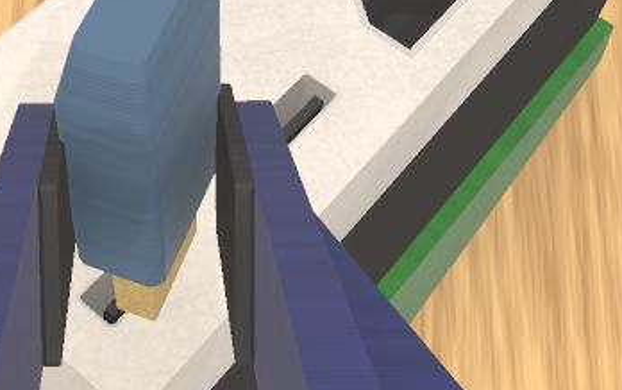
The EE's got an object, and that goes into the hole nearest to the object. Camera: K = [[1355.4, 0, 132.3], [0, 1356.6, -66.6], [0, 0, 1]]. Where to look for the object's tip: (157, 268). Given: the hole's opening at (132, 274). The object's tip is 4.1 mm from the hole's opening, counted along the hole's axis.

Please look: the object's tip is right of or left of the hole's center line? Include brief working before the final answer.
Tip at (157, 268), hole at (132, 274)
Gap along the axis ≈ 4.1 mm
Pushed straight in, it lands at (154, 287)
Its miss has a component of 23.7 px right
Scale that way ≈ 9.18 px/mm
Offset = 23.7 / 9.18 = 2.6 mm
Answer: Right

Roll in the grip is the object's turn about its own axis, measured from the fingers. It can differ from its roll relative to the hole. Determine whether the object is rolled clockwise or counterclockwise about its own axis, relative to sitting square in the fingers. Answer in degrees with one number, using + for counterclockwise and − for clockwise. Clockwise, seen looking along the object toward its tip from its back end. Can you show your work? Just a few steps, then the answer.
Across its tip, its midline runs from (138, 261) to (177, 275)
Square in the fingers, that would run from (136, 269) to (178, 267)
So it's rolled about 23° clockwise
Answer: -23

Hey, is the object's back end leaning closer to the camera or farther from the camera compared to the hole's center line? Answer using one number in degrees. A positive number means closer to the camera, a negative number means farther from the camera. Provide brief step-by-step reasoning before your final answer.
If it were straight, the object would be seen about 30° from end-on
It's seen about 31° from end-on
Its back end leans 31 - 30 = 1° farther from the camera, so its tip points closer to the camera
Answer: -1

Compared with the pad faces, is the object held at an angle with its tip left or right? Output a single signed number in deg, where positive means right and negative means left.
3

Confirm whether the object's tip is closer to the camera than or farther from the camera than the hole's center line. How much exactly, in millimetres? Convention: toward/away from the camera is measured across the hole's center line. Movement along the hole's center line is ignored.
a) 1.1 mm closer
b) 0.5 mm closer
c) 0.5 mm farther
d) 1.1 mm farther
a

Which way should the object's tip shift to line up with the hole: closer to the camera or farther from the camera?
Farther

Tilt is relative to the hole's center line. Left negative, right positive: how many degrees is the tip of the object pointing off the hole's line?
8°

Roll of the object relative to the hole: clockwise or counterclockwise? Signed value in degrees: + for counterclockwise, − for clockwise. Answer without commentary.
17

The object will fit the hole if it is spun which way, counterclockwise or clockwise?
clockwise
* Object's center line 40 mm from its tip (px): (136, 21)
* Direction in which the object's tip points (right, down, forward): [0.06, 0.70, 0.71]
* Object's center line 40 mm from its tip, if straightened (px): (201, 32)
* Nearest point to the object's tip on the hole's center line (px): (135, 255)
